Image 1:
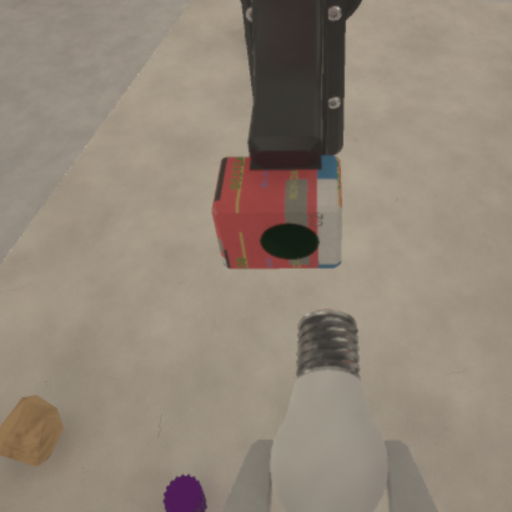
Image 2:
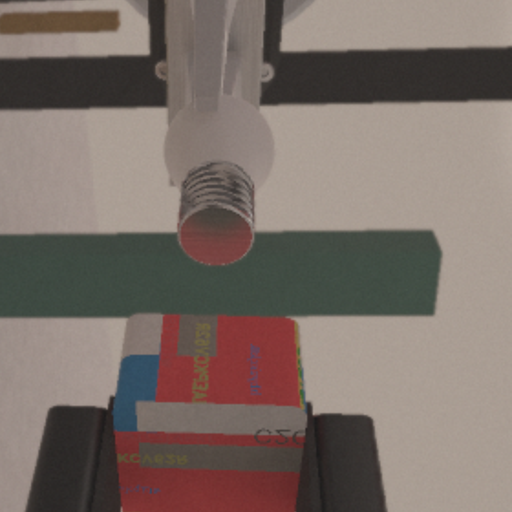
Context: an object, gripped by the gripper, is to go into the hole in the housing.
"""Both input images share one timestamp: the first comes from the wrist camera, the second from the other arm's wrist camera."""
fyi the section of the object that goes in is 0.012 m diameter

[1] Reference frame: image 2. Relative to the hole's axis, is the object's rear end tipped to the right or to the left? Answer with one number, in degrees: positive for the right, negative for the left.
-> 0
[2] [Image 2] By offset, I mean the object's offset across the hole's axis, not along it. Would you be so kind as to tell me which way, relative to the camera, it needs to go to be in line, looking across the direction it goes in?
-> Away from the camera
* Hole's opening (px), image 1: (289, 242)
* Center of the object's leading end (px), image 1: (327, 324)
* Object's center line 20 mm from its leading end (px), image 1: (328, 432)
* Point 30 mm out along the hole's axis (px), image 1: (283, 374)
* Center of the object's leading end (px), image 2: (215, 237)
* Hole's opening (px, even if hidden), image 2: (212, 372)
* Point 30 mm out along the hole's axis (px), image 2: (216, 239)
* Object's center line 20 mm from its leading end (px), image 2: (218, 165)
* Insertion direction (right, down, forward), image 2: [-0.04, 0.64, -0.77]
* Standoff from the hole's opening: 19.9 mm
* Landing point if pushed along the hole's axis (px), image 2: (212, 328)
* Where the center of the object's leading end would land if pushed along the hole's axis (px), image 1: (326, 241)
